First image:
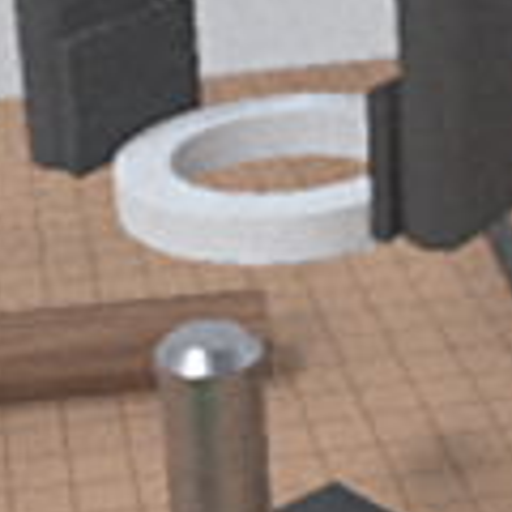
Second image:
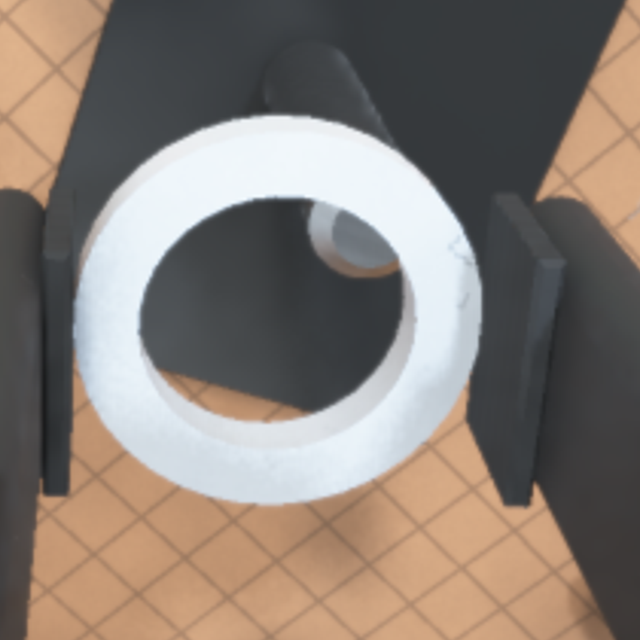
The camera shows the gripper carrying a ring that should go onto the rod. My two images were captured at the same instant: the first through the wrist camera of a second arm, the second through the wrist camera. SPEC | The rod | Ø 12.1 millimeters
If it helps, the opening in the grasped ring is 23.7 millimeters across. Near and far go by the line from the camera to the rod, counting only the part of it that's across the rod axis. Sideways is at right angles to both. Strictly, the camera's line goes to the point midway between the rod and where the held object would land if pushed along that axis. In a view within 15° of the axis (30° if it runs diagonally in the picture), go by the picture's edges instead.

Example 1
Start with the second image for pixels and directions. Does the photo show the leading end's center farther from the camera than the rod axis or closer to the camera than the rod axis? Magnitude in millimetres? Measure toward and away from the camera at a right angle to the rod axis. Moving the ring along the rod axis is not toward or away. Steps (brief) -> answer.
The second image: leading end at [269, 303], rod at [372, 231]
The first image: leading end at [287, 195], rod at [207, 334]
Let g be the gap along the axis, d the offset away from the second image's camera, and s the offset to the right in the second image
s ≈ -11.2 mm
In the second image it looks 2.4 mm out along the axis: 0.41 g + 0.91 d + 0.08 s = 2.4
In the first image it looks 13.6 mm out along the axis: 0.9 g + 0.42 d + 0.13 s = 13.6
Solving: g = 19.0 mm, d = -5.0 mm
Answer: 5.0 mm closer
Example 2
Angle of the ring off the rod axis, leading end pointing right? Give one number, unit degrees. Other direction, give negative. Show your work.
Leading end at [269, 303]
10 mm back along its center line: [284, 352]
If it were straight, that would be at [281, 354]
The difference has a component of 4.0 px right
At about 12.27 px/mm, that's 4.0 / 12.27 = 0.3 mm
Its tail end leans asin(0.3 / 10) = 2° that way, so its leading end points left
Answer: -2
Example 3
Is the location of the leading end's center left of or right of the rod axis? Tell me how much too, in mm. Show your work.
Leading end at [269, 303], rod at [372, 231]
Gap along the axis ≈ 19.1 mm
Pushed straight on, it lands at [250, 224]
Its miss has a component of 113.2 px left
Scale that way ≈ 10.12 px/mm
Offset = 113.2 / 10.12 = 11.2 mm
Answer: 11.2 mm left
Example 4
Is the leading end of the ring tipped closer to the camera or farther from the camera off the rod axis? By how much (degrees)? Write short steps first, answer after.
Leading end at [269, 303]
10 mm back along its center line: [284, 352]
If it were straight, that would be at [281, 354]
The difference has a component of 1.7 px closer to the camera
At about 10.92 px/mm, that's 1.7 / 10.92 = 0.2 mm
Its tail end leans asin(0.2 / 10) = 1° that way, so its leading end points farther from the camera
Answer: 1° farther
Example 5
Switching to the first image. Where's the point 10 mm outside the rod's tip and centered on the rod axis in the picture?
[201, 252]
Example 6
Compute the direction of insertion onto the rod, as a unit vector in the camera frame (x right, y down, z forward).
[0.08, 0.90, 0.43]
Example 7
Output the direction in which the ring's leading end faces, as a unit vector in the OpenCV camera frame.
[0.11, 0.90, 0.43]
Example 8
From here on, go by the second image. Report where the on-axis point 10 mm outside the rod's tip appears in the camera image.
[389, 270]
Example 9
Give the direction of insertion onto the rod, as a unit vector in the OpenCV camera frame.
[0.05, -0.37, 0.93]
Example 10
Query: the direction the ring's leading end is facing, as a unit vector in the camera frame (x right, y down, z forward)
[0.02, -0.35, 0.94]
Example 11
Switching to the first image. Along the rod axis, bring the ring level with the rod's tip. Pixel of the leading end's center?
[295, 361]
